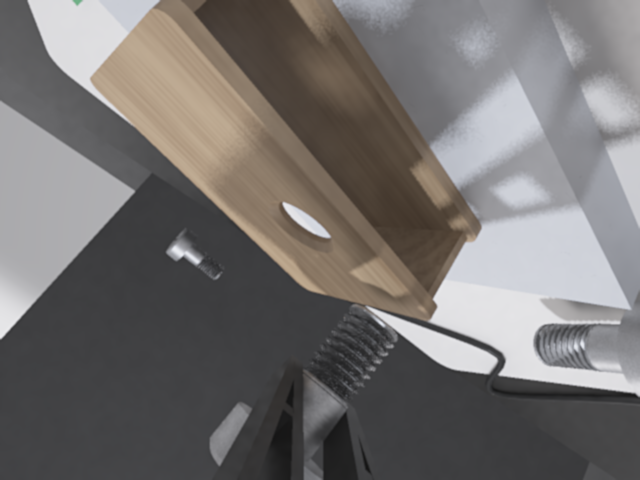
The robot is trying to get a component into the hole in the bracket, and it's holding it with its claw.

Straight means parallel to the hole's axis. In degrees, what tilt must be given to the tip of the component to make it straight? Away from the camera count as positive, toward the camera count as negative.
+4°
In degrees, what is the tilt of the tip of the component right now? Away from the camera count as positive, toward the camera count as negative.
-4°
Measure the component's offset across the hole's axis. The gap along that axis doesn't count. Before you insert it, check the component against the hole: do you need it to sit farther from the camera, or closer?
Closer
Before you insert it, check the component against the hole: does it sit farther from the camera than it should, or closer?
Farther
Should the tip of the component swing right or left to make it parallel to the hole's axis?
left
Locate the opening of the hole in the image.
(300, 227)
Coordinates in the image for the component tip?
(375, 321)
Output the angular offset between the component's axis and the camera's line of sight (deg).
78 degrees
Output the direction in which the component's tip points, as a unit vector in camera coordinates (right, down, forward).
[0.63, -0.74, 0.26]
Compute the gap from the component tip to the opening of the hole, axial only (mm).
7 mm
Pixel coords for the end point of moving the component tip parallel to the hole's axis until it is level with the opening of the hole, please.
(388, 300)
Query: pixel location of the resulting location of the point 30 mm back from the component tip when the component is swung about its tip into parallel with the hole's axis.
(316, 418)
